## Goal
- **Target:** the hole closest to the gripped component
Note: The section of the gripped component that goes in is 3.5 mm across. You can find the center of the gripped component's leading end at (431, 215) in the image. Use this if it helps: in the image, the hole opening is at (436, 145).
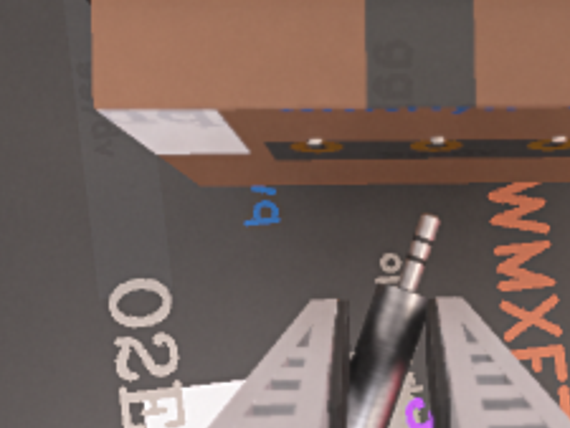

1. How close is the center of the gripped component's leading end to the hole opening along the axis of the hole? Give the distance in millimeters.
11.7 mm
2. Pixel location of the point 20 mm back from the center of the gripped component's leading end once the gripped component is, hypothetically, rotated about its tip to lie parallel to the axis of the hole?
(434, 330)
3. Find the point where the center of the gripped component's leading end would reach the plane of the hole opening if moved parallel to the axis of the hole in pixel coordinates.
(430, 147)
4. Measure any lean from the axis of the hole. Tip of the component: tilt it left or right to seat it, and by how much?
Left by 20°
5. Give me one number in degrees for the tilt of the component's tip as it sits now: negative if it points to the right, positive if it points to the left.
-20°
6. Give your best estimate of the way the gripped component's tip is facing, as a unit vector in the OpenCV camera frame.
[0.33, -0.94, 0.00]
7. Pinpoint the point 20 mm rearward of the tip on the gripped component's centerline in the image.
(393, 324)
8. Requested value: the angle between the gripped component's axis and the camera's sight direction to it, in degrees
83
